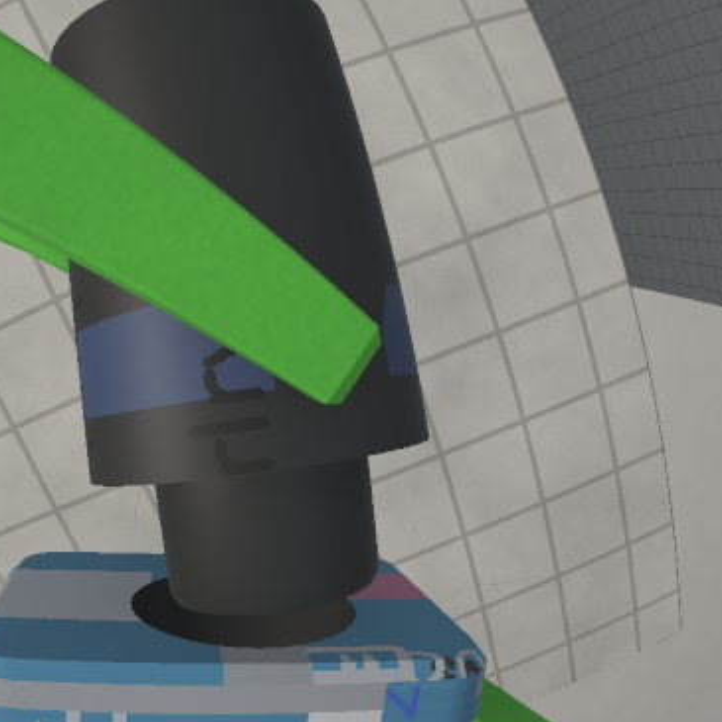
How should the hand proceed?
Tilt the gripped object's back end 10° right and 4° towards the camera, pivoting on its tip. Shift the gripped object 4 mm left and 1 mm towards the camera. Then slide it straight in.
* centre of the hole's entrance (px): (243, 603)
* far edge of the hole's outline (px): (247, 571)
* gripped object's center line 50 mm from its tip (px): (216, 186)
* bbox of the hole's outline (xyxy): [131, 570, 354, 647]
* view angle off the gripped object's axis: 76°
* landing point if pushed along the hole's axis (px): (274, 603)
